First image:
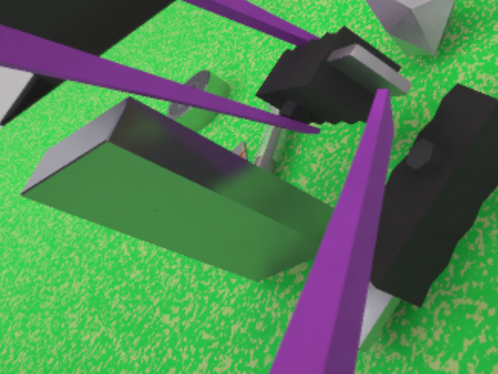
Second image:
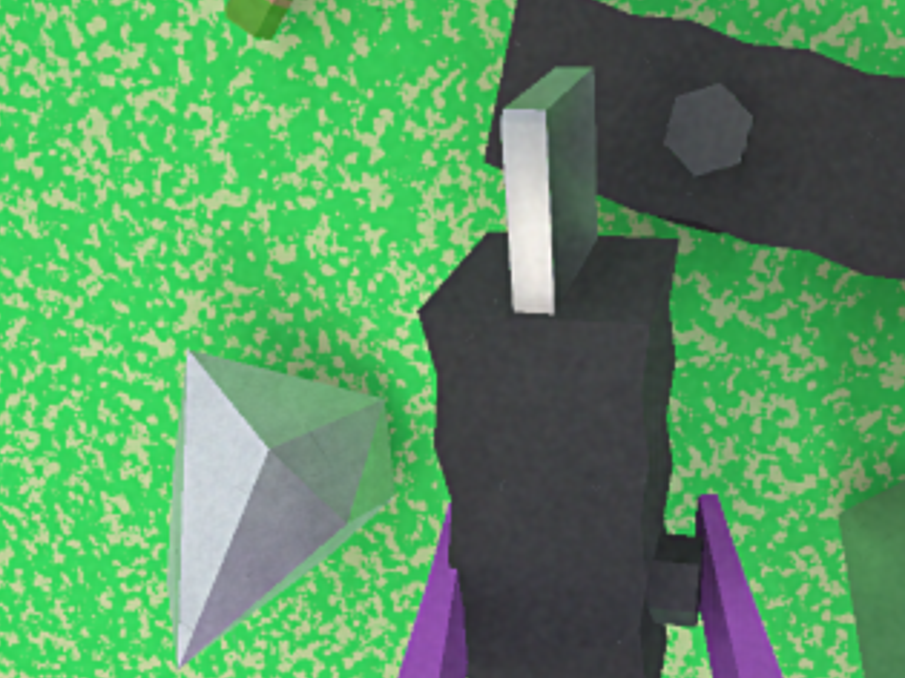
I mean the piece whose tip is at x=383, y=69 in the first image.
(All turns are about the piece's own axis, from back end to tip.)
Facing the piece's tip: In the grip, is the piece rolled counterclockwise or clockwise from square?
Clockwise
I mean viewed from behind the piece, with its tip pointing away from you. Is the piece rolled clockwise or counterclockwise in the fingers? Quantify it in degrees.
Counterclockwise, 12.4 degrees
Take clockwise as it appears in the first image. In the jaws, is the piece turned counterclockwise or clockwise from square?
Clockwise
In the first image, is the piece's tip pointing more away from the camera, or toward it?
Toward
